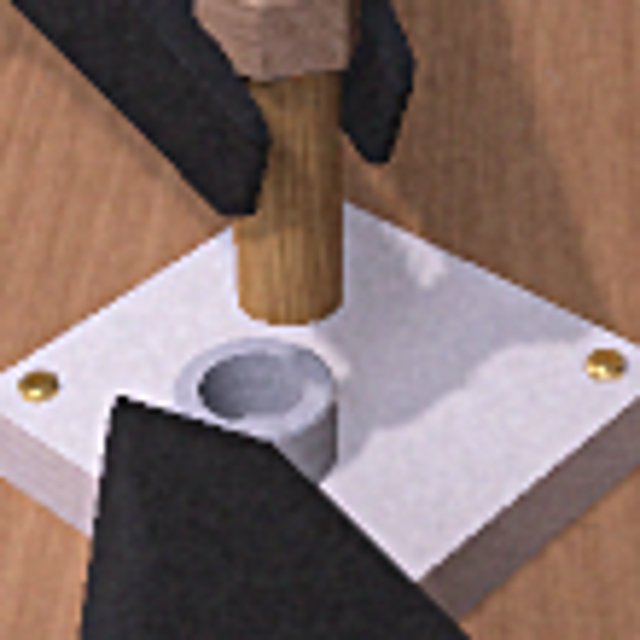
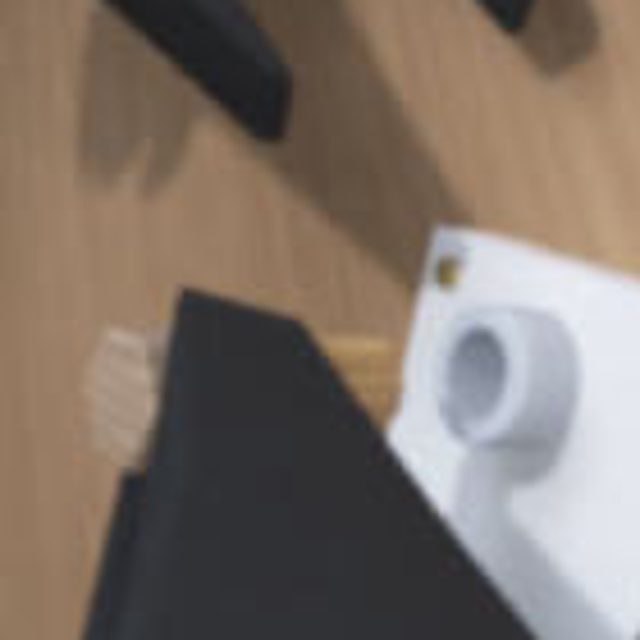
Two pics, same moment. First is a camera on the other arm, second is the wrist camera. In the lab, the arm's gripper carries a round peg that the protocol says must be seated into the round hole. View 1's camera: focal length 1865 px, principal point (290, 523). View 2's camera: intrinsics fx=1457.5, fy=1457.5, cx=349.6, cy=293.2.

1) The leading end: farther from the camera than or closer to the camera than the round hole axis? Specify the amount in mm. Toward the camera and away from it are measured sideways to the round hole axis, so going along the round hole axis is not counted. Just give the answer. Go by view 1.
0.6 mm closer
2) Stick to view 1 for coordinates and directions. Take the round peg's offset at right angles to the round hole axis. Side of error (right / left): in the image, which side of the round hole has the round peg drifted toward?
Right
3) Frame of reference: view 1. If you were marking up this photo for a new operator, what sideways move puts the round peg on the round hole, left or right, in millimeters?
Left, 4.6 mm
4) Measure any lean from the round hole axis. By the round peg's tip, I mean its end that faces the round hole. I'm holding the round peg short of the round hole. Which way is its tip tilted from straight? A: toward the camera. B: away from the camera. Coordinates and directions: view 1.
A
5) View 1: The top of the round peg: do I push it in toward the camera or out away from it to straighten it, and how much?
In toward the camera, 7 degrees
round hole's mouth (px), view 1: (252, 387)
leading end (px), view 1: (290, 298)
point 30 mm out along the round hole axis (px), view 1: (230, 141)
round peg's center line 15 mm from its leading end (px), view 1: (285, 161)
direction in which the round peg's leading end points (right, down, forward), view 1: [0.03, 0.79, 0.61]
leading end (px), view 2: (375, 383)
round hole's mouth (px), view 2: (476, 373)
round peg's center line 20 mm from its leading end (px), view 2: (230, 392)
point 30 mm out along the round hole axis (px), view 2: (260, 354)
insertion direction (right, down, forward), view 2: [0.82, 0.10, 0.56]
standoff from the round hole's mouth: 11.6 mm
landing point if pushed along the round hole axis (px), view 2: (453, 389)
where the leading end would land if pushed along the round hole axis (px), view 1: (296, 387)
